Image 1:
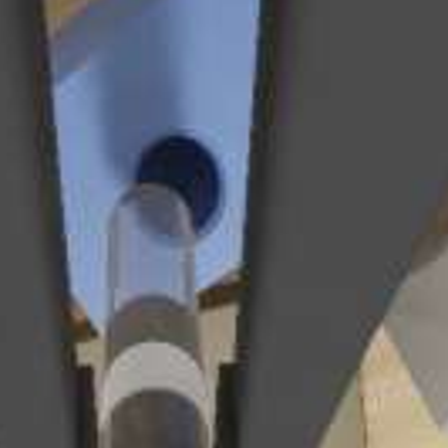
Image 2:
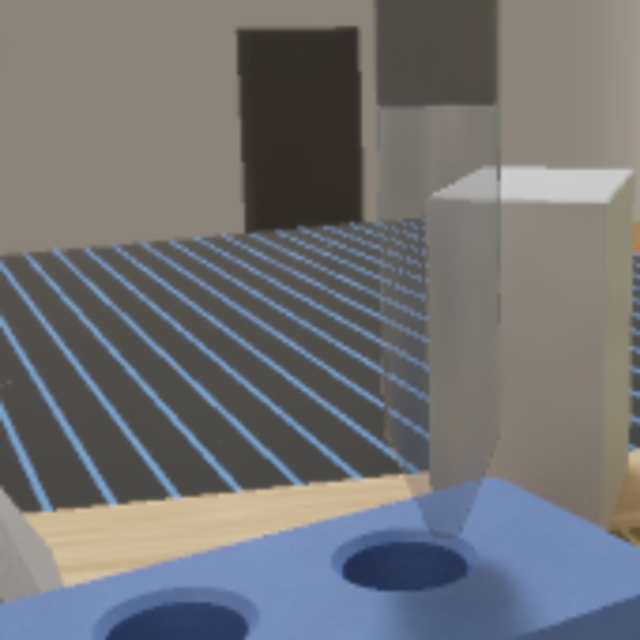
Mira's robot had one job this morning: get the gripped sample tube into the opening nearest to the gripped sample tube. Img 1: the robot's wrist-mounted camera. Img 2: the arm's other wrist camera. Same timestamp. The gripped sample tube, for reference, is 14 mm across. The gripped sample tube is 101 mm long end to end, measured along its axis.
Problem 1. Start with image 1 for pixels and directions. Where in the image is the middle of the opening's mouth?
[177, 190]
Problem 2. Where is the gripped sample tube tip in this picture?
[149, 200]
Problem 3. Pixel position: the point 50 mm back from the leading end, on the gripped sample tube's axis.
[152, 344]
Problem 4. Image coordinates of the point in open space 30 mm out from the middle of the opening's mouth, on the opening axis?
[181, 249]
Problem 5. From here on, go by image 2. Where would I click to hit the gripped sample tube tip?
[445, 534]
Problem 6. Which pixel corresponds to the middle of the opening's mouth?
[404, 558]
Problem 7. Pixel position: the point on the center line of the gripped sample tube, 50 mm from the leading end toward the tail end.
[437, 109]
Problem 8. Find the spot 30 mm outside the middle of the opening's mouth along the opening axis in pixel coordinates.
[400, 311]
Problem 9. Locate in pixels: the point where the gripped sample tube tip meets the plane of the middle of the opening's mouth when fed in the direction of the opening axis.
[445, 555]
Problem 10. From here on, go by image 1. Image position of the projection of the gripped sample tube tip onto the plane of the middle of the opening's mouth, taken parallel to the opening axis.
[149, 195]
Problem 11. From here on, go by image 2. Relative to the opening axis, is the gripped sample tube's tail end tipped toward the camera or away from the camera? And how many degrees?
Away, 5 degrees
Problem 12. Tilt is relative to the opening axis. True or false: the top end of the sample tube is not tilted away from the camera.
False
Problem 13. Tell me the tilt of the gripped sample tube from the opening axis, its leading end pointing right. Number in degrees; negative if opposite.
0
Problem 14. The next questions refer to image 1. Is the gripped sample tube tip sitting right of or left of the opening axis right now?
Left
